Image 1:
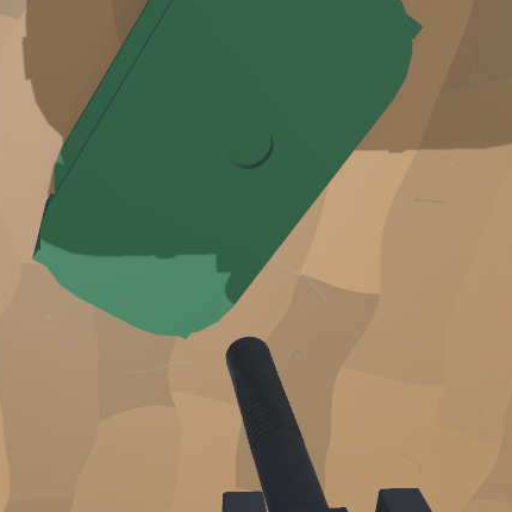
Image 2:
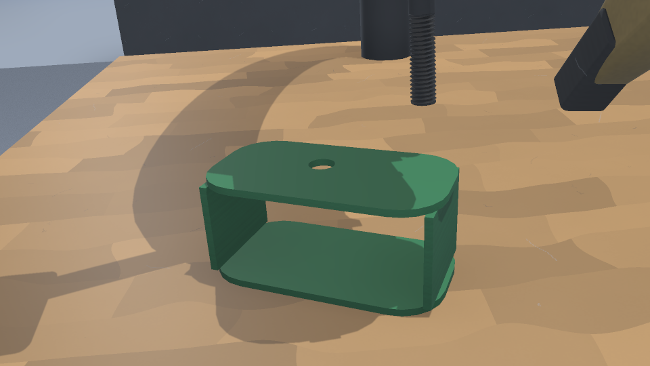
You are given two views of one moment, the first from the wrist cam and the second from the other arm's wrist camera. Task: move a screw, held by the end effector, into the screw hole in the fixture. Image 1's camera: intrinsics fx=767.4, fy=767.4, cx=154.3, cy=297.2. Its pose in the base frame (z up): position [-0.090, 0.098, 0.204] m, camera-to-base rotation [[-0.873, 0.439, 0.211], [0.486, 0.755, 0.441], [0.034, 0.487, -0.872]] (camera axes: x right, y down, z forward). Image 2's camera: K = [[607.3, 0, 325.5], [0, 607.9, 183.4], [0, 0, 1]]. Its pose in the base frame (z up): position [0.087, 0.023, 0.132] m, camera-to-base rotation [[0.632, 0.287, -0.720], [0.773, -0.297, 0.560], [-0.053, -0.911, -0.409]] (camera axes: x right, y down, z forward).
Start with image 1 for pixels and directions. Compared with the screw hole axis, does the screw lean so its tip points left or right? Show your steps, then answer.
Tip at (247, 354)
30 mm back along its center line: (275, 440)
If it were straight, that would be at (269, 443)
The difference has a component of 6.5 px right
At about 5.37 px/mm, that's 6.5 / 5.37 = 1.2 mm
Its rear end leans asin(1.2 / 30) = 2° that way, so its tip points left
Final answer: Left

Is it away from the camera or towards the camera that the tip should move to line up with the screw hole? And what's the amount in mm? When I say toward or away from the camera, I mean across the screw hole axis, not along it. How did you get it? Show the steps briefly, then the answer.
Image 1: tip at (247, 354), screw hole at (249, 146)
Image 2: tip at (423, 102), screw hole at (321, 164)
Let g be the gap along the axis, d the offset away from image 1's camera, and s the offset to the right in image 1
s ≈ -14.4 mm
In image 1 it looks 41.0 mm out along the axis: 0.34 g + 0.93 d + 0.11 s = 41.0
In image 2 it looks 21.2 mm out along the axis: 0.93 g + 0.18 d + 0.34 s = 21.2
Solving: g = 20.7 mm, d = 38.2 mm
Final answer: Towards, 38.2 mm
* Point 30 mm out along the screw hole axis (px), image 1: (272, 197)
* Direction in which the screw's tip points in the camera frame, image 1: [-0.07, -0.47, 0.88]
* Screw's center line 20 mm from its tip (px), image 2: (422, 50)
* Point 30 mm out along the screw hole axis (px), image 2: (317, 89)
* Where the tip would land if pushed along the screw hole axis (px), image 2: (422, 153)
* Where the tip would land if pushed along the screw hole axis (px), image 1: (235, 307)
